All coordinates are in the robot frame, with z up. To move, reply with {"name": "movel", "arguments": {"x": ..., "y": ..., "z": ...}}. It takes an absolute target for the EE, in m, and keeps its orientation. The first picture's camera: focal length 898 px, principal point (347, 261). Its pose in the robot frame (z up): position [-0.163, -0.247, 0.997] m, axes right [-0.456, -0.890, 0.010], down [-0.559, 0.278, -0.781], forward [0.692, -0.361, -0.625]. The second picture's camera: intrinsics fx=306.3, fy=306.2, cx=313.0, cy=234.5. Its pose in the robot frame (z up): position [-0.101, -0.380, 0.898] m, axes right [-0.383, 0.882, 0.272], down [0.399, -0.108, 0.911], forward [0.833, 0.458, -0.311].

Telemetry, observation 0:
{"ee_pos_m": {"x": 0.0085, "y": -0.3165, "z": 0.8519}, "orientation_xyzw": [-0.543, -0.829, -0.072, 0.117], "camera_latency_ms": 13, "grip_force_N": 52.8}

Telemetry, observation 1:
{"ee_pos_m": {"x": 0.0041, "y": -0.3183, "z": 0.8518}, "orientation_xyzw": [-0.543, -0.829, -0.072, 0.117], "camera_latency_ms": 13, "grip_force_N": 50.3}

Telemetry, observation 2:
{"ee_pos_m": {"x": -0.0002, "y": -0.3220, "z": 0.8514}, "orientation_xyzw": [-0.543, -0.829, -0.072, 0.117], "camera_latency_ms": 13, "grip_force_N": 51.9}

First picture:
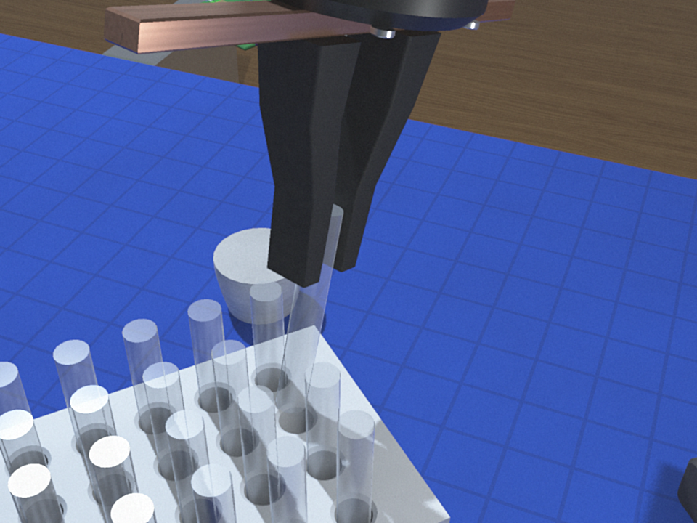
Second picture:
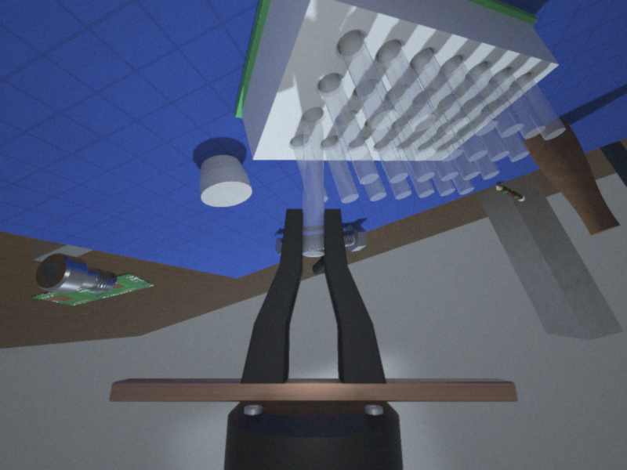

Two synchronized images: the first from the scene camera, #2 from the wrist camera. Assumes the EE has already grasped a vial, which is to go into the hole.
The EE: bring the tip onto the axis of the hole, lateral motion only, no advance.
{"name": "movel", "arguments": {"x": -0.0031, "y": -0.3223, "z": 0.8514}}
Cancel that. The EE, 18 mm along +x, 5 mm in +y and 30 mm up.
{"name": "movel", "arguments": {"x": 0.0178, "y": -0.3170, "z": 0.8814}}
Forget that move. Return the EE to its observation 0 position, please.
{"name": "movel", "arguments": {"x": 0.0085, "y": -0.3165, "z": 0.8519}}
